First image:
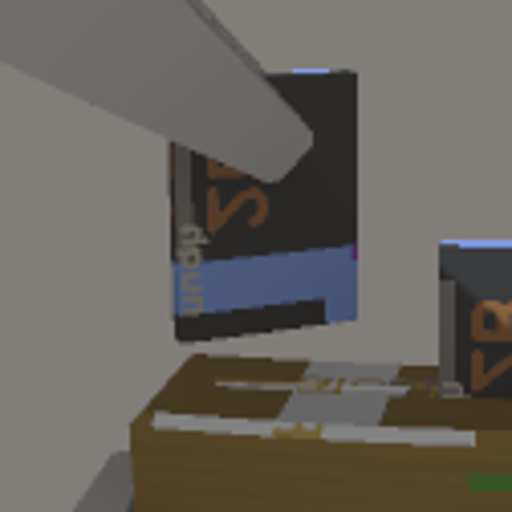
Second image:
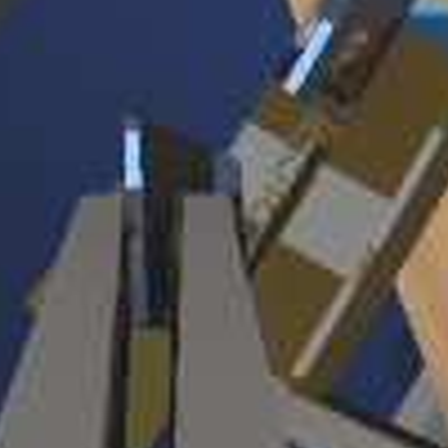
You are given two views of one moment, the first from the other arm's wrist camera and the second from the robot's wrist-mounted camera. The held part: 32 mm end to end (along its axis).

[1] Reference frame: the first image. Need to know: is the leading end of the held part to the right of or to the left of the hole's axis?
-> Left

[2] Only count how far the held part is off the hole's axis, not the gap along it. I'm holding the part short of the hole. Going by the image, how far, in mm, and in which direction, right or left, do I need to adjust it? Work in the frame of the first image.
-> 5 mm, right

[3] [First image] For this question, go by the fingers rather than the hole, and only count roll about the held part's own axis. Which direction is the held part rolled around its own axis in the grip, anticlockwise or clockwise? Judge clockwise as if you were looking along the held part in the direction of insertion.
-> Anticlockwise

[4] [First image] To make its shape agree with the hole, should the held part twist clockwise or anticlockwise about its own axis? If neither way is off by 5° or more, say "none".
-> Clockwise
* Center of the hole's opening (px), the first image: (307, 387)
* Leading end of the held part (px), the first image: (268, 330)
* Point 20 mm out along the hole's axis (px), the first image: (304, 232)
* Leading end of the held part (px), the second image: (239, 250)
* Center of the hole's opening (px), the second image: (274, 224)
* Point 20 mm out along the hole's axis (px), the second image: (219, 205)
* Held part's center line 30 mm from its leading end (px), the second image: (142, 221)
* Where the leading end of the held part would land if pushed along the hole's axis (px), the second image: (258, 256)
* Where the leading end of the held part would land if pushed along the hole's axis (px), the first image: (269, 385)
